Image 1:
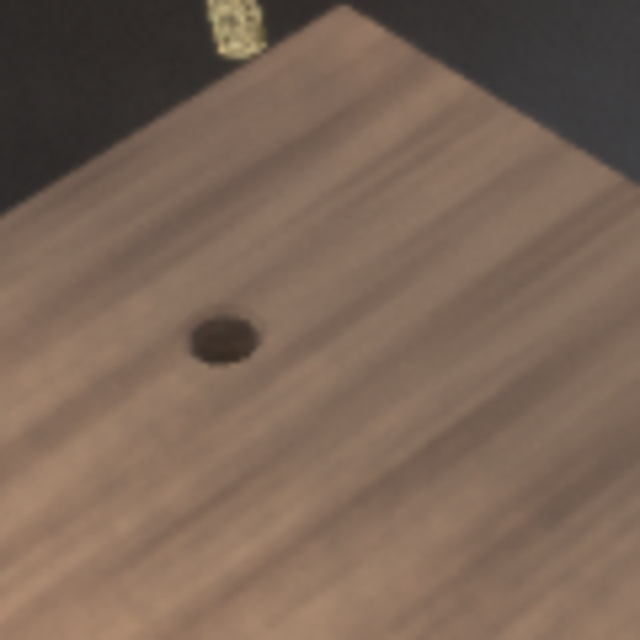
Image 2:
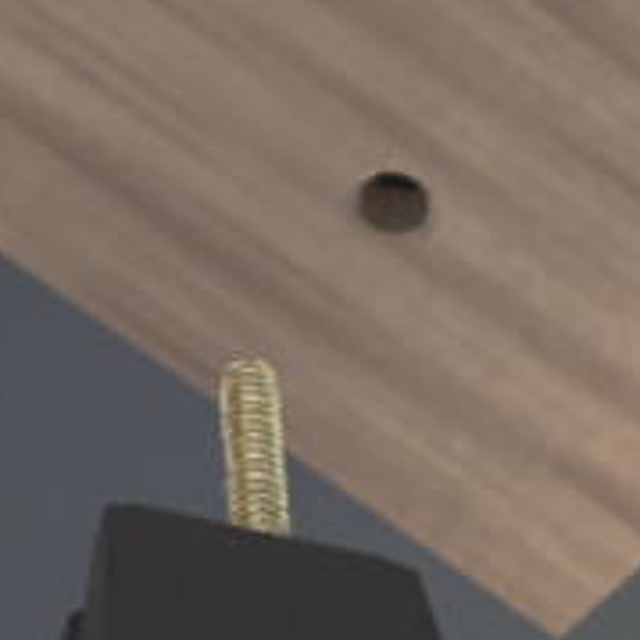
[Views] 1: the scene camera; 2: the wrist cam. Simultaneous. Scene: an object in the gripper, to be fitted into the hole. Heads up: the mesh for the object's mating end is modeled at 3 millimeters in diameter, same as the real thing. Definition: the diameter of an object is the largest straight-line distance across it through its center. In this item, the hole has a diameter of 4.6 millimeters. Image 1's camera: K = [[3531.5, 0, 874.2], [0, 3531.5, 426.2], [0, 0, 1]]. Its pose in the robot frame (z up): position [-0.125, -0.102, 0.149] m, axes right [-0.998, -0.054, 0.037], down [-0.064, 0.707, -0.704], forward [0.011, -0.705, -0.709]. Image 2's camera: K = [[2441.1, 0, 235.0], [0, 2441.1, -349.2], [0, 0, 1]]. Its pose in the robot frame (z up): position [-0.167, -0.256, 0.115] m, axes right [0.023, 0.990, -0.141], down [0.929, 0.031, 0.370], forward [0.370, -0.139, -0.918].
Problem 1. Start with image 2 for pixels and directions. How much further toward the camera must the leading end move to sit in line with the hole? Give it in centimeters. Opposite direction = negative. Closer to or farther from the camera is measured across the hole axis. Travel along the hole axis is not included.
-0.09
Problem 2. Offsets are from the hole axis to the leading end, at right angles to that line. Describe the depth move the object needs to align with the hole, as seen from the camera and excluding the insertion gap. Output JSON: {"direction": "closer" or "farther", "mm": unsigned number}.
{"direction": "farther", "mm": 0.9}
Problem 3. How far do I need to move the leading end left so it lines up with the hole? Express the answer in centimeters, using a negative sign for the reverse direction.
-0.65
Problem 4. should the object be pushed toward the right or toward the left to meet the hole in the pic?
toward the right
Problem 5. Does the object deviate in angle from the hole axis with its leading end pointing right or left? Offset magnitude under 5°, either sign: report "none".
Left
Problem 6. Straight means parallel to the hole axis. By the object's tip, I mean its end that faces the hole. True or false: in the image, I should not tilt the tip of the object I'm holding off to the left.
True
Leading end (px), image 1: [242, 43]
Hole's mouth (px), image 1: [222, 333]
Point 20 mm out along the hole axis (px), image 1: [192, 96]
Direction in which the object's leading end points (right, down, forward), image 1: [0.04, 0.56, 0.83]
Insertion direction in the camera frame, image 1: [-0.04, 0.70, 0.71]
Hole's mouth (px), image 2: [392, 208]
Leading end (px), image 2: [247, 377]
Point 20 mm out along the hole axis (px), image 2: [361, 424]
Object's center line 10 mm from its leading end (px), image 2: [258, 516]
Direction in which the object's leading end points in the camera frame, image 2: [-0.05, -0.43, 0.90]
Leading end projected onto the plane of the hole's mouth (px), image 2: [290, 176]
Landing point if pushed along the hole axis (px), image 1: [268, 270]
